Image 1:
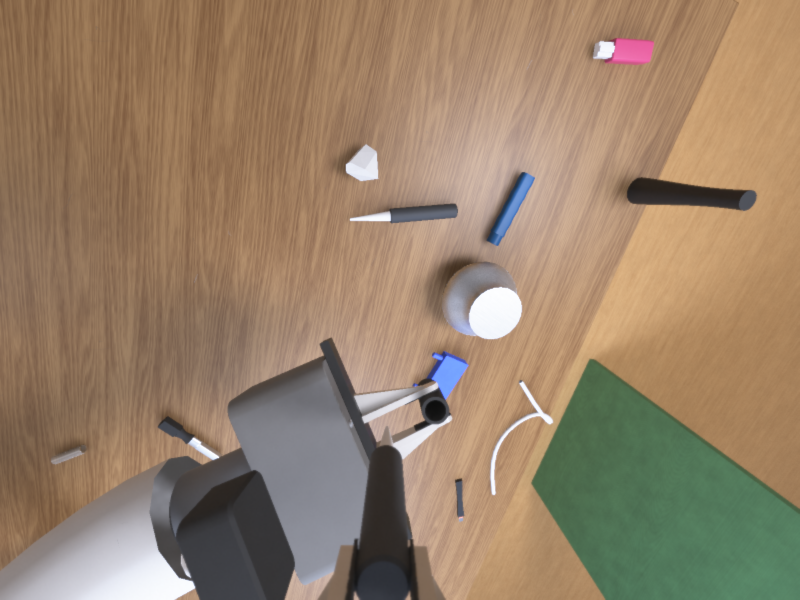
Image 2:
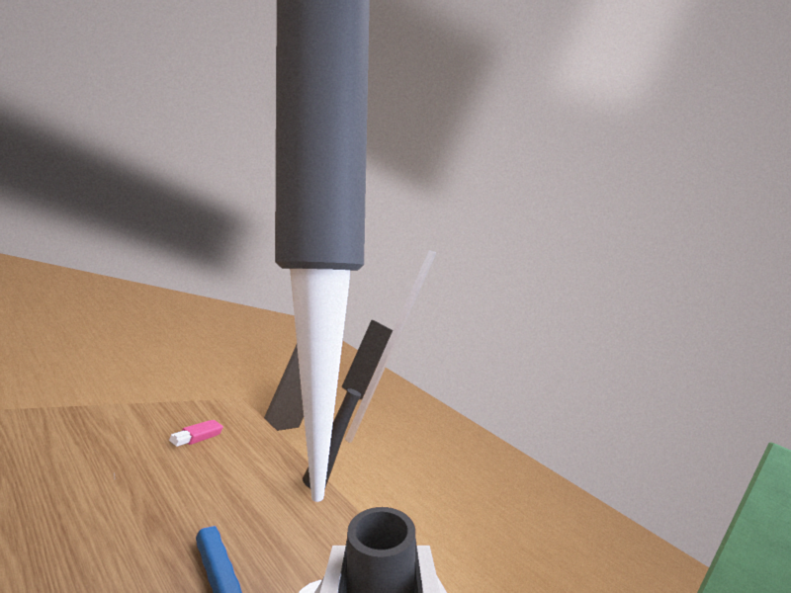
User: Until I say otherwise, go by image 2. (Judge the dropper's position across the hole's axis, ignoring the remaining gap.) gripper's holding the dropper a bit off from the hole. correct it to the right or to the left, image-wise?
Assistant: to the right
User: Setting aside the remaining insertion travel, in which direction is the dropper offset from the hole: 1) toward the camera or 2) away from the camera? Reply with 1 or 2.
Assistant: 1
